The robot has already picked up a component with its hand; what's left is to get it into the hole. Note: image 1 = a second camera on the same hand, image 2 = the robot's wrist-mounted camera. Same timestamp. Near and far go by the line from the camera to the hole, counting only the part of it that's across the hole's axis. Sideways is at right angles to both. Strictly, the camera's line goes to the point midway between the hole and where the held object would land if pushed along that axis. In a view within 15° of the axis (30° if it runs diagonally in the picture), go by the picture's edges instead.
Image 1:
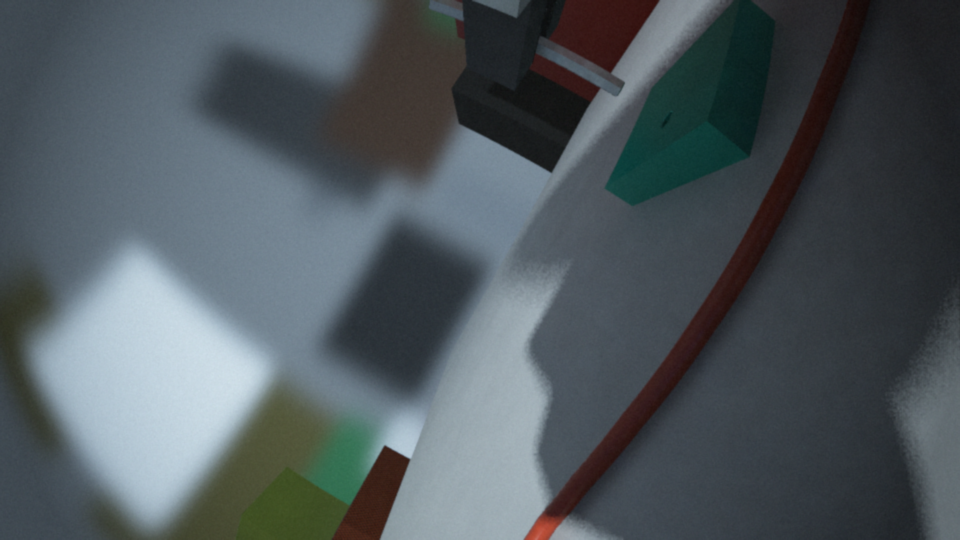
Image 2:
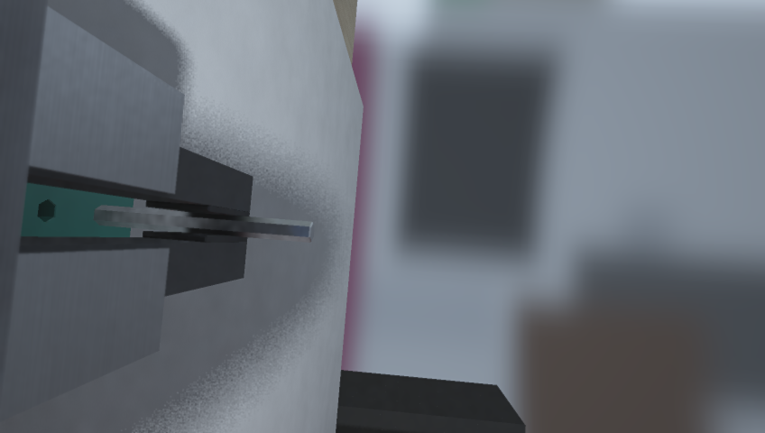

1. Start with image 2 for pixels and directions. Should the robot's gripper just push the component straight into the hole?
Yes. It's lined up and straight, so slide it straight in.
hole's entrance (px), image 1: [666, 119]
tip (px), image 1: [620, 89]
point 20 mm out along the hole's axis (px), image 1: [614, 85]
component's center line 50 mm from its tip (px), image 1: [483, 20]
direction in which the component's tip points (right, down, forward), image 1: [0.87, 0.49, 0.00]
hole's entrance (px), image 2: [47, 210]
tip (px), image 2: [99, 215]
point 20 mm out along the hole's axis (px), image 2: [106, 215]
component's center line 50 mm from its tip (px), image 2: [251, 227]
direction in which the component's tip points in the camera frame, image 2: [-1.00, -0.08, 0.06]
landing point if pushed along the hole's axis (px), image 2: [47, 211]
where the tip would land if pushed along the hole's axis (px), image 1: [666, 119]
